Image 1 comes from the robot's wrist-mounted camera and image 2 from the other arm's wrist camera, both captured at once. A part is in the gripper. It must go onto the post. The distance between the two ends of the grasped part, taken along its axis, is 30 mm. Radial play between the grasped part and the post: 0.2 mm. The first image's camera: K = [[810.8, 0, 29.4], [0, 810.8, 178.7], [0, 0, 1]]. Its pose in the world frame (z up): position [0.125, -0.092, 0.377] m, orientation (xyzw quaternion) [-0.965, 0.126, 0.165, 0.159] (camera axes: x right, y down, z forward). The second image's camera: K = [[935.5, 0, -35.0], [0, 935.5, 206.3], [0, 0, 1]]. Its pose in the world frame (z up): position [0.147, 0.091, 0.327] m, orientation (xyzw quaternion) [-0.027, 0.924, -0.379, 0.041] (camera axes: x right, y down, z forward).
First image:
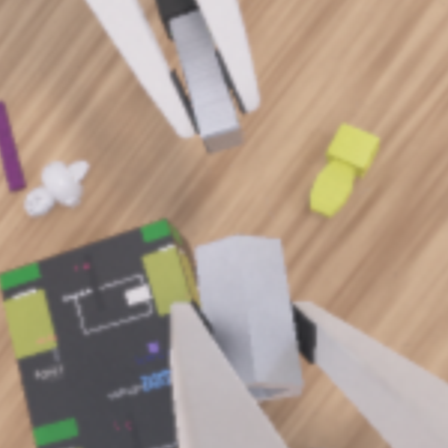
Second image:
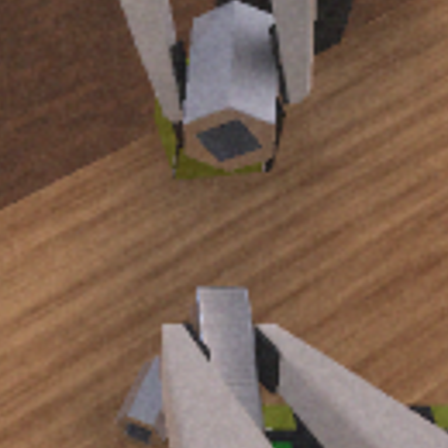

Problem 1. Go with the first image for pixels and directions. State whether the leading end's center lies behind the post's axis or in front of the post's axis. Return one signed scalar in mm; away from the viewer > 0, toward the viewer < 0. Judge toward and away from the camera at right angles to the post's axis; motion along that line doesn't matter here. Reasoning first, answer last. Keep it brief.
The first image: leading end at (237, 250), post at (224, 141)
The second image: leading end at (228, 141), post at (218, 297)
Let g be the gap along the axis, d the offset away from the first image's camera, and s the offset to the right in the first image
s ≈ -3.9 mm
In the first image it looks 23.3 mm out along the axis: 0.88 g + 0.47 d + 0.01 s = 23.3
In the second image it looks 30.8 mm out along the axis: 0.86 g - 0.5 d + 0.07 s = 30.8
Solving: g = 31.1 mm, d = -8.6 mm
Answer: -8.6
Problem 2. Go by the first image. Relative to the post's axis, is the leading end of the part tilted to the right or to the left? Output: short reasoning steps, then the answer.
Leading end at (237, 250)
30 mm back along its center line: (256, 391)
If it were straight, that would be at (276, 388)
The difference has a component of 20.4 px to the left
At about 5.16 px/mm, that's 20.4 / 5.16 = 4.0 mm
Its rear end leans asin(4.0 / 30) = 8° that way, so its leading end points to the right
Answer: right
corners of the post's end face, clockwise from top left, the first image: (204, 139), (238, 129), (243, 144), (211, 154)
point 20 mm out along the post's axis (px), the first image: (245, 215)
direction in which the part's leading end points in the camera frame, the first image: [-0.01, -0.90, 0.44]
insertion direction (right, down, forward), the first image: [-0.13, -0.87, 0.48]
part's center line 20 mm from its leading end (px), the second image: (232, 69)
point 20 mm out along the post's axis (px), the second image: (209, 211)
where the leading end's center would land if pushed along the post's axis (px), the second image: (244, 273)
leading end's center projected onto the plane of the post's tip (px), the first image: (203, 129)
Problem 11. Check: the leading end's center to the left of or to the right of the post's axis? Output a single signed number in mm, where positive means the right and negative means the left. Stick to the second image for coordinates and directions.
5.1
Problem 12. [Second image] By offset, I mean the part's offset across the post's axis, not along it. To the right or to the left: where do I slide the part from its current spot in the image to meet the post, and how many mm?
To the left, 5.1 mm
